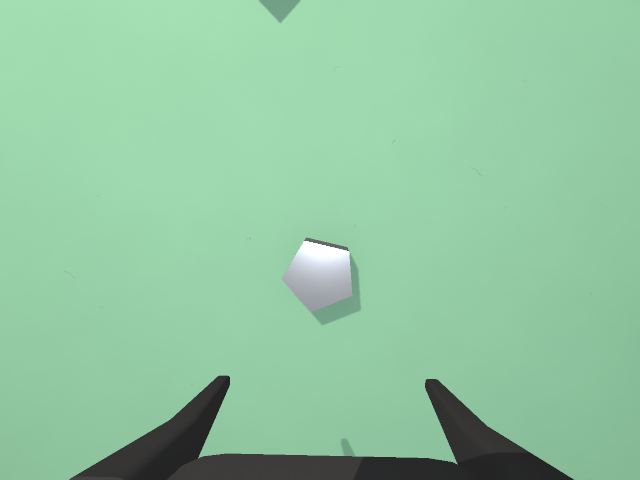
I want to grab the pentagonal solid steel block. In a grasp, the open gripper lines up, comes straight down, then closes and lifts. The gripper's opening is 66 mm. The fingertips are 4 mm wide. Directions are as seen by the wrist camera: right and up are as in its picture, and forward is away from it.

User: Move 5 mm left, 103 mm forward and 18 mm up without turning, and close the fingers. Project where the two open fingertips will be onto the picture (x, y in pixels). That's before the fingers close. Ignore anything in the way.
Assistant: (267, 284) and (365, 285)

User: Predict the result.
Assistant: It's held firmly, and lifts cleanly.

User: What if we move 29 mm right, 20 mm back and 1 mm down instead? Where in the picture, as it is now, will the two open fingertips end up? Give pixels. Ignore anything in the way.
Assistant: (312, 416) and (556, 421)

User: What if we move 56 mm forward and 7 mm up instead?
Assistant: (261, 318) and (388, 320)
